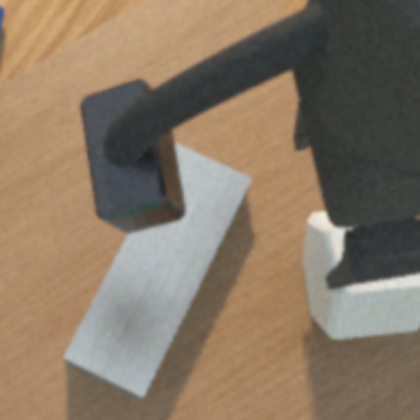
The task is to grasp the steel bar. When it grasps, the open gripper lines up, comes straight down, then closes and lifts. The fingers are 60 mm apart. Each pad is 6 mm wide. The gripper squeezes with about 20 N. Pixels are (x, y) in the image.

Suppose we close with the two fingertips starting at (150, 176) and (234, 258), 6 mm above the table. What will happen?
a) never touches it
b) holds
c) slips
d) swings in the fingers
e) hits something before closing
d
